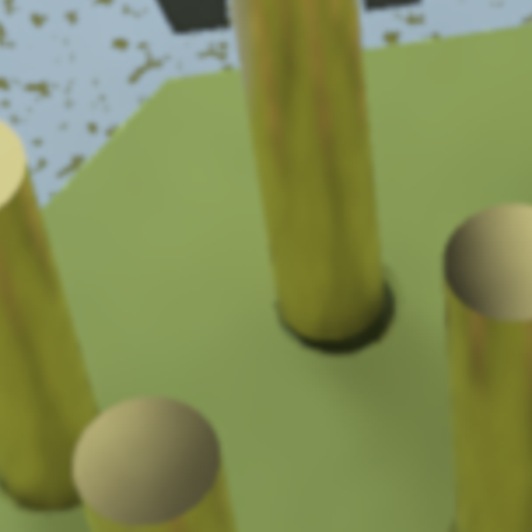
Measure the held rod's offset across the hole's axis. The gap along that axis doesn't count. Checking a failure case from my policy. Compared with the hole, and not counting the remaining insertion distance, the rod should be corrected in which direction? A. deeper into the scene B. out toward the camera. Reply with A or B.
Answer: B
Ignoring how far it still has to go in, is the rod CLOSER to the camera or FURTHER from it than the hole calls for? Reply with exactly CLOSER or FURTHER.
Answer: FURTHER
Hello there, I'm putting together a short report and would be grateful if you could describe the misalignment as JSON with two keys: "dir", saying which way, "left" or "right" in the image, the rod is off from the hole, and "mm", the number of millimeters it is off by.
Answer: {"dir": "left", "mm": 0.7}
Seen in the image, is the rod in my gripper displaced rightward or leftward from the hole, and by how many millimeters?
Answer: Leftward, 0.7 mm
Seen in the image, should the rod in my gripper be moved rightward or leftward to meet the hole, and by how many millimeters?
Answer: Rightward, 0.7 mm
